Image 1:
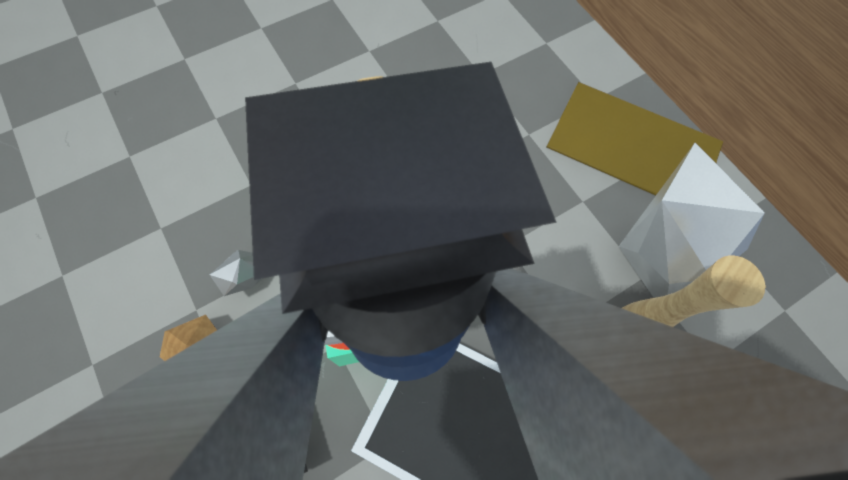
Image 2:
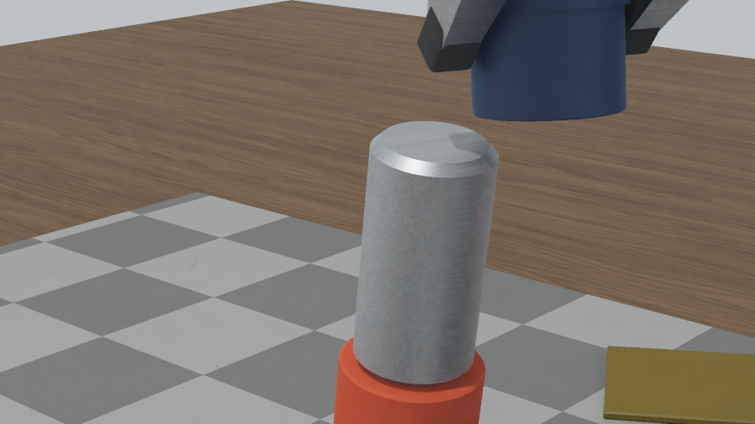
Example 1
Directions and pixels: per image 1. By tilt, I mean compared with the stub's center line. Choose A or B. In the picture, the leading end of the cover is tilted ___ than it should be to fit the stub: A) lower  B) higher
A
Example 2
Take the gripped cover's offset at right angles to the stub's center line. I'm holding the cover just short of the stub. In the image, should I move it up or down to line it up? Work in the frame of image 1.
up
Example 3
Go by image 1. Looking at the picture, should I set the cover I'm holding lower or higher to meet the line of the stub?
higher
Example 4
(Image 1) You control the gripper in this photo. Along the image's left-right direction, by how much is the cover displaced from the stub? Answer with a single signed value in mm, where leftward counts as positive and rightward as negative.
-20 mm
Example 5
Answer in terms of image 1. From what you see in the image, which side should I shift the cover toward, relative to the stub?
The left
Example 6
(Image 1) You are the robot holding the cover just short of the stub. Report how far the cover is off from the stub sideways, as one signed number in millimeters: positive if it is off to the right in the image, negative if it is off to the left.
+20 mm
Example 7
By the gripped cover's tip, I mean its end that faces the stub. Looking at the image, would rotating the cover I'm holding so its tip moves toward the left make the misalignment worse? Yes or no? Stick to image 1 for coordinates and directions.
No
